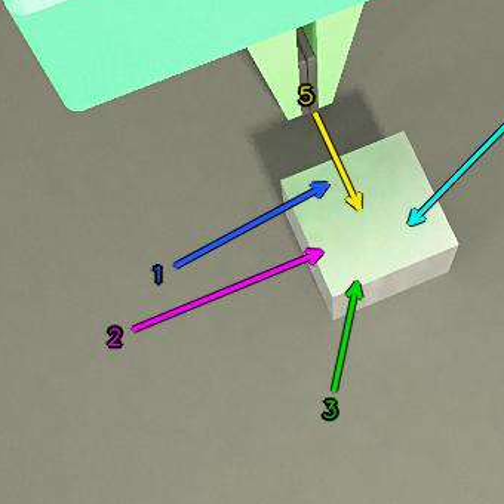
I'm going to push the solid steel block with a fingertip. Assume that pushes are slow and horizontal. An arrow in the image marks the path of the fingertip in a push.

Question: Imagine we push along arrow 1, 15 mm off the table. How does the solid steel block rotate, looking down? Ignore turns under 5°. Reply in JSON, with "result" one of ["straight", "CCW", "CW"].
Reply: {"result": "CW"}
